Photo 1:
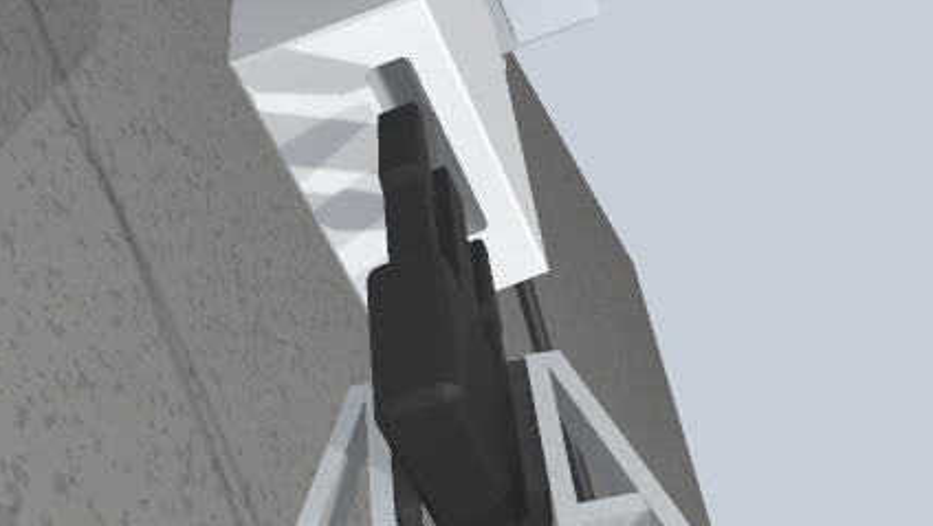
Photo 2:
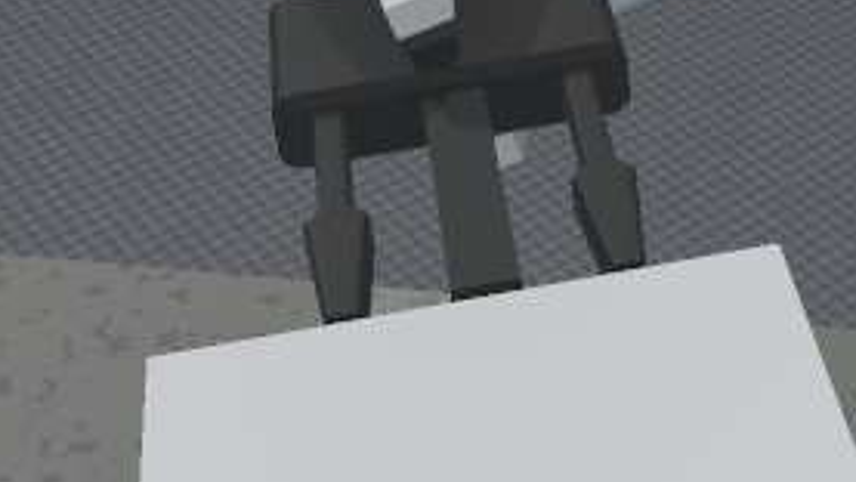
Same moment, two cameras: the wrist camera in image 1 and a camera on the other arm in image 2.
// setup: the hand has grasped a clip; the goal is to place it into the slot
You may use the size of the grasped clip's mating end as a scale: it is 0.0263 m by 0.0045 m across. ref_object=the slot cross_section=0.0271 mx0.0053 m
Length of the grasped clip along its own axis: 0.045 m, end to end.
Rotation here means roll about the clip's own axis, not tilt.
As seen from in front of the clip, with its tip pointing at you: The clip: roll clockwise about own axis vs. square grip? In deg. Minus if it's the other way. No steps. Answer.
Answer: +15
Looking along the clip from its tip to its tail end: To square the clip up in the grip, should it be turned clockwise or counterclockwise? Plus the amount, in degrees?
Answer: 15° counterclockwise
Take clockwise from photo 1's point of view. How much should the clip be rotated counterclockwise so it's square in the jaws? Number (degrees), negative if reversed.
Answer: -15
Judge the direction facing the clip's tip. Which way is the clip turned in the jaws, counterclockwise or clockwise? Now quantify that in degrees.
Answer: 15° clockwise
